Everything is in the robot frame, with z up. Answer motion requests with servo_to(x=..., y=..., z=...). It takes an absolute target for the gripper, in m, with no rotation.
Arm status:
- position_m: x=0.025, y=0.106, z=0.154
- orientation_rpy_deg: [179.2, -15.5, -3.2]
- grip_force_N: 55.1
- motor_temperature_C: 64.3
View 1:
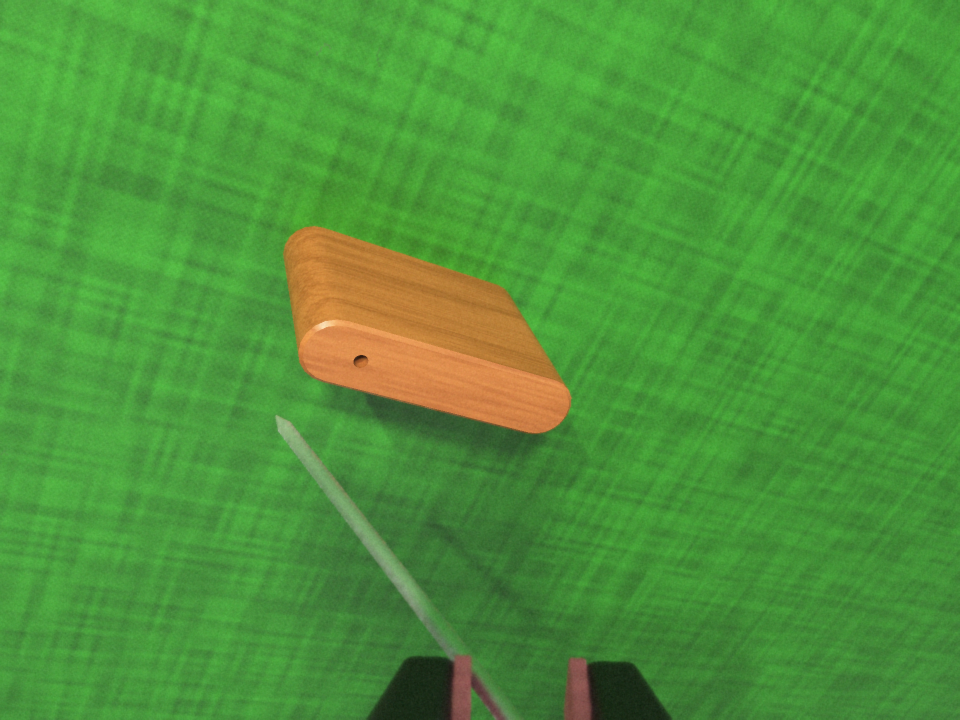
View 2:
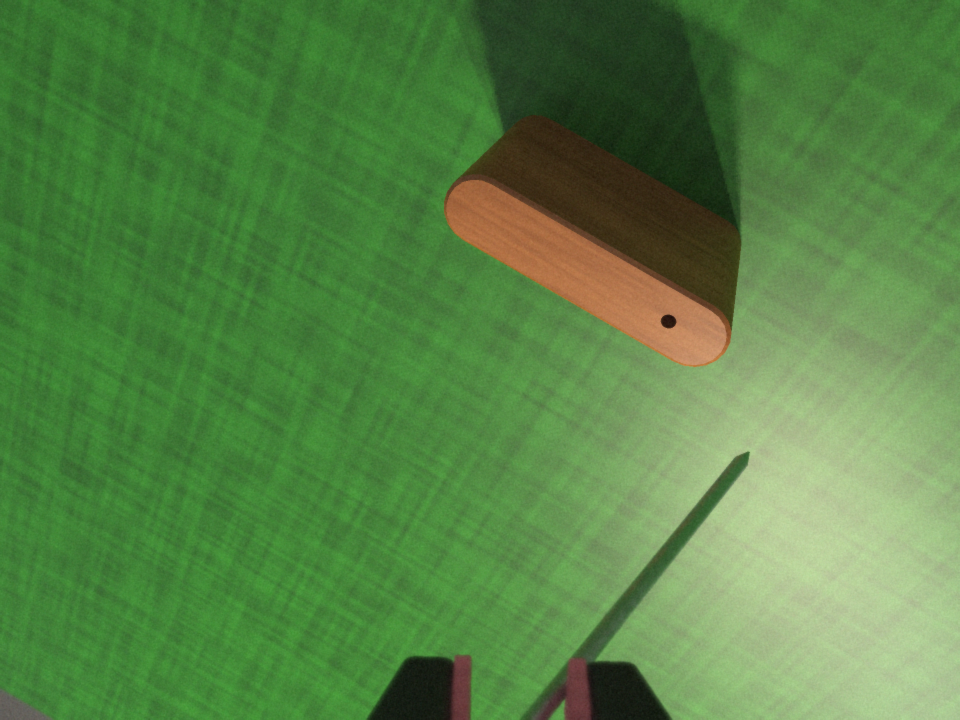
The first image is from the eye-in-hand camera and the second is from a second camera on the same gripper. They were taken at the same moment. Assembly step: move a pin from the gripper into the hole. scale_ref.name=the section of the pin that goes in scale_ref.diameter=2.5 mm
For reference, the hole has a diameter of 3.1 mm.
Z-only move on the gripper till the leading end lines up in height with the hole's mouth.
servo_to(x=0.025, y=0.106, z=0.126)

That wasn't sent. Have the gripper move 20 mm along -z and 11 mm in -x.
servo_to(x=0.014, y=0.106, z=0.134)
